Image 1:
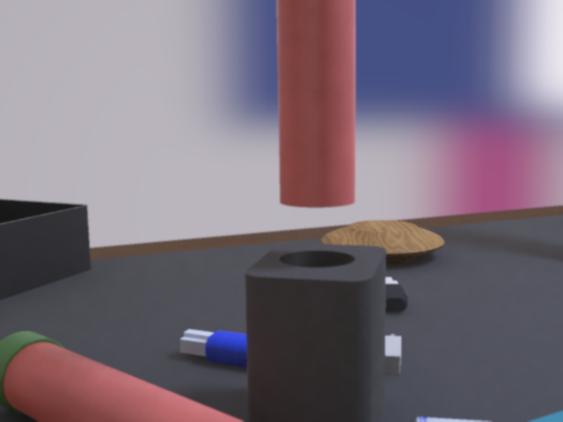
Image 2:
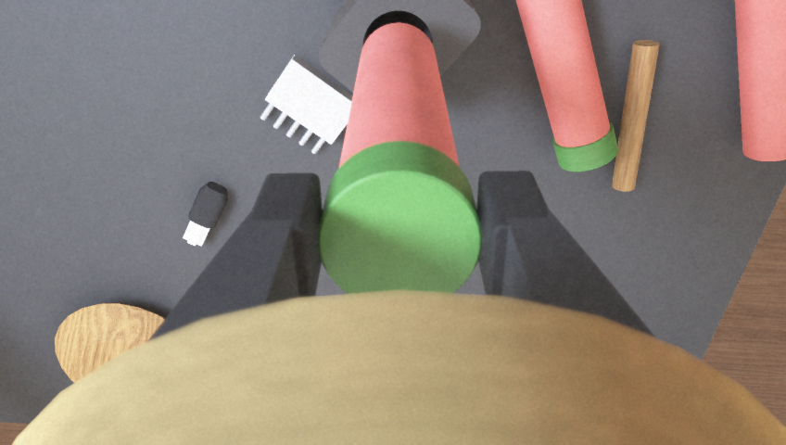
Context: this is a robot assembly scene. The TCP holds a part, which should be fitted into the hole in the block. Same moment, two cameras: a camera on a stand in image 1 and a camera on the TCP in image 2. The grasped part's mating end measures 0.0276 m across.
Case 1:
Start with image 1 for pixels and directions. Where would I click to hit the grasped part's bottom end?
(317, 201)
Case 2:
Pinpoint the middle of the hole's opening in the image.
(317, 258)
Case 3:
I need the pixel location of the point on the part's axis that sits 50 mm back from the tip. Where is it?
(316, 62)
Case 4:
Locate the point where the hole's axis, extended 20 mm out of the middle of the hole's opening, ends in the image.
(316, 205)
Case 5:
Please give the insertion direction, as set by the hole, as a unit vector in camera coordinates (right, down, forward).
[0.02, 0.99, 0.16]
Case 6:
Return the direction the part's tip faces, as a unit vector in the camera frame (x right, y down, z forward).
[0.02, 0.99, 0.16]
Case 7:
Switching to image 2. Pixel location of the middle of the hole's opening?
(398, 47)
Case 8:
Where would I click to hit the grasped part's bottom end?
(398, 61)
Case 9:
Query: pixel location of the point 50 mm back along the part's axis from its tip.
(398, 108)
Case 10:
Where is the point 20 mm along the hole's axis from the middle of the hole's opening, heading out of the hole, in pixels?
(398, 61)
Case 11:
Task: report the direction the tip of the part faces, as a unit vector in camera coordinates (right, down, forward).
[0.00, -0.51, 0.86]
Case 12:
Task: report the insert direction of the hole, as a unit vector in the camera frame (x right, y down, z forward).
[0.00, -0.51, 0.86]
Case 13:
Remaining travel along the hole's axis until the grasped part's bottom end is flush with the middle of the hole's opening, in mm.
21 mm
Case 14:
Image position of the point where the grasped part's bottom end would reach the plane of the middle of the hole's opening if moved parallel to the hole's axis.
(398, 46)
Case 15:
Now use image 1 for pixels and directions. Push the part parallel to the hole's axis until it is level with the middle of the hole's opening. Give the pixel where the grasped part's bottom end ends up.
(317, 258)
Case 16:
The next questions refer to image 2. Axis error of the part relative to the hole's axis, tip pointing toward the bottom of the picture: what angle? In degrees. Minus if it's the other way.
0
